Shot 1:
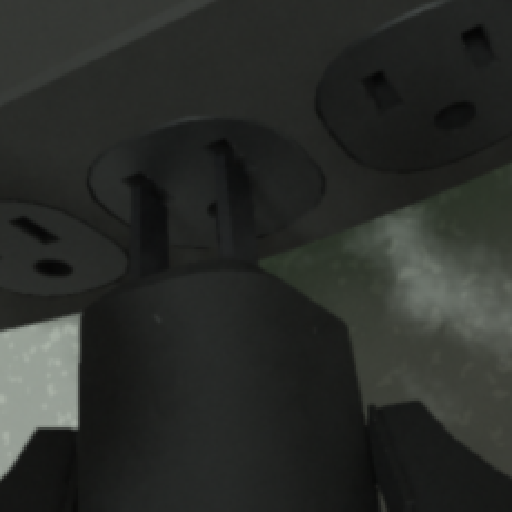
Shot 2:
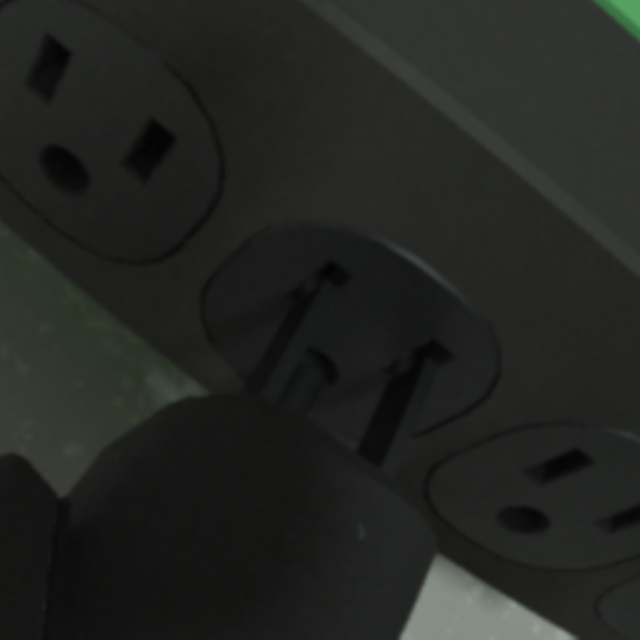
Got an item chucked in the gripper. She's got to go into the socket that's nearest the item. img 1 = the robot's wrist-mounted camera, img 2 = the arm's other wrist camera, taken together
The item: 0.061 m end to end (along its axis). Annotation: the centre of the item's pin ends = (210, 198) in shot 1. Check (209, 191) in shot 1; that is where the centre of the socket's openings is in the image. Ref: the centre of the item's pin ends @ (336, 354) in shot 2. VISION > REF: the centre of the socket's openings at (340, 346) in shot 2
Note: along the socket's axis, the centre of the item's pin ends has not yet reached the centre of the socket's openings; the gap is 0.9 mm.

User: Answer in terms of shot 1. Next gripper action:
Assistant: It's lined up and straight, so slide it straight in.
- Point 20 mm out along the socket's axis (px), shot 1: (219, 327)
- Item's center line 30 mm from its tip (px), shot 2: (188, 610)
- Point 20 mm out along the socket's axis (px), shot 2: (252, 507)
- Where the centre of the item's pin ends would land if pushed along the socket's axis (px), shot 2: (339, 347)
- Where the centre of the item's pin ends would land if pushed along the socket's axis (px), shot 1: (209, 192)
